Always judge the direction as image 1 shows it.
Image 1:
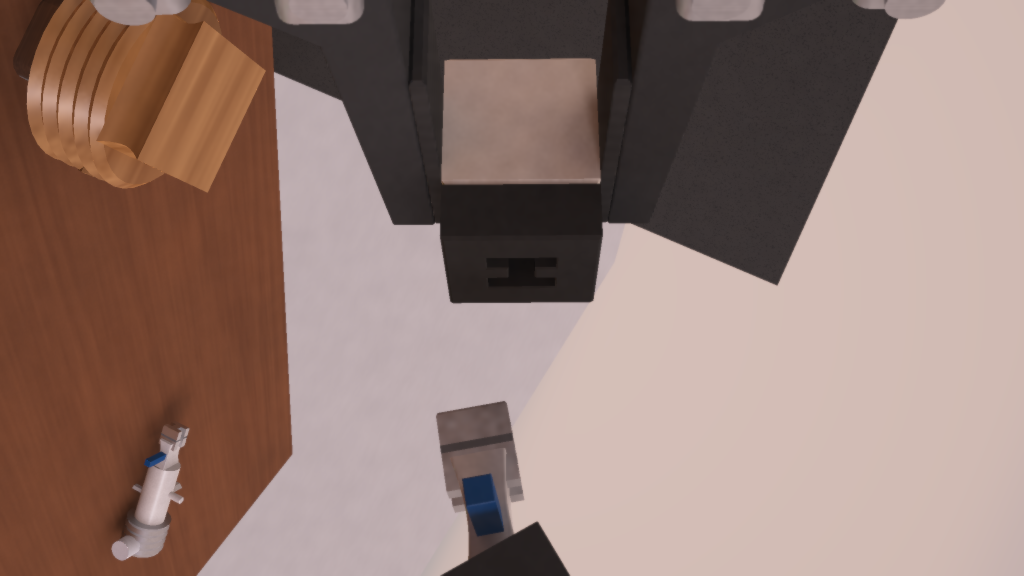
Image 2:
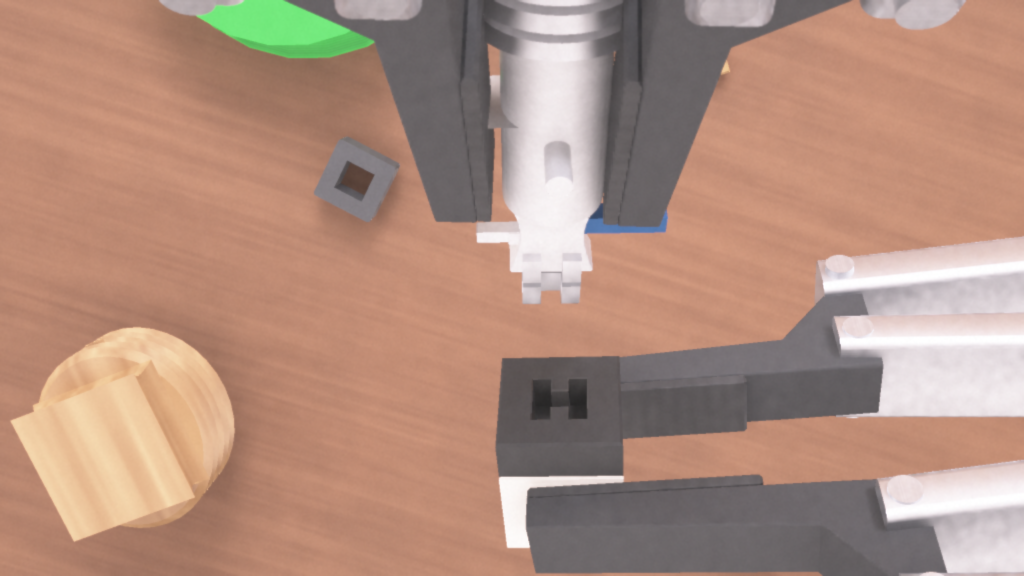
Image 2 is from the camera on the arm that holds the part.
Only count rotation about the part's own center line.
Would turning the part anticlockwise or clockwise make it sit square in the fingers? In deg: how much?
3 deg clockwise
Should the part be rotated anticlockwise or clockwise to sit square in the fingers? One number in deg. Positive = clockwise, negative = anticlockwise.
3
